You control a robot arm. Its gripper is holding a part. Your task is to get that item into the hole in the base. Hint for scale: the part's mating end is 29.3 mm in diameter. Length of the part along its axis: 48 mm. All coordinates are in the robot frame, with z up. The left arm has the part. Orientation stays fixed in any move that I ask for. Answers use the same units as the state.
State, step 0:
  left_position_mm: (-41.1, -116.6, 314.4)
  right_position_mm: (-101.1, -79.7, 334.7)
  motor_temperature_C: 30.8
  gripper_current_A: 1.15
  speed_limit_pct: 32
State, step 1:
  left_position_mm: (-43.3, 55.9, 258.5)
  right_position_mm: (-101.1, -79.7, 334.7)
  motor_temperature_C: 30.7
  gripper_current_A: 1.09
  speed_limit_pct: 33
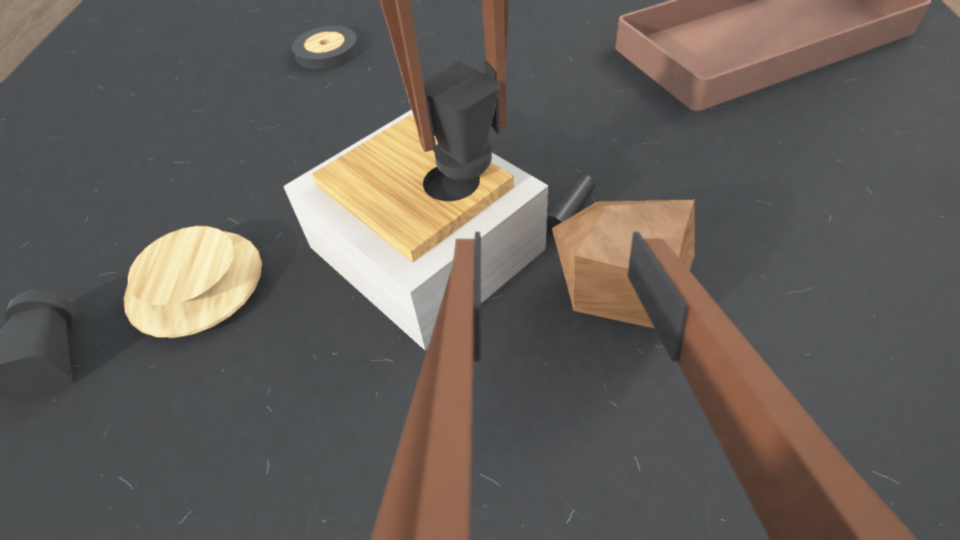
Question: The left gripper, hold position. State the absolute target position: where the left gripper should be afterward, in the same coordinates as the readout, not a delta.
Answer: (-43.3, 55.9, 258.5)
